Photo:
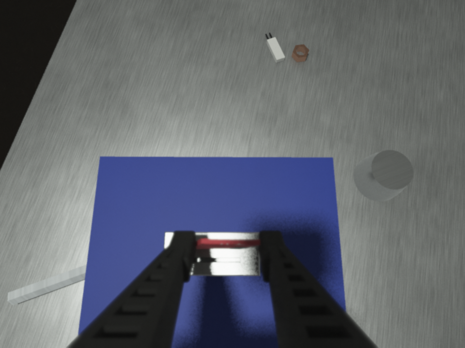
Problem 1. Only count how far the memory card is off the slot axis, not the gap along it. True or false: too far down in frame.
False
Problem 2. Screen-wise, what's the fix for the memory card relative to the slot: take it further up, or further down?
Take it further down on the screen.
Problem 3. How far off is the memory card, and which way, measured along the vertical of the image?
6 mm toward the top
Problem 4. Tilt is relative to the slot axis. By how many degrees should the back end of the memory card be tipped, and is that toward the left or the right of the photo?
14°, toward the left.
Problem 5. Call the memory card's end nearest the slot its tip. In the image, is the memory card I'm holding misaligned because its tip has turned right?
No
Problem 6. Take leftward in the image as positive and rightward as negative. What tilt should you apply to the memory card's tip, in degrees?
-14°
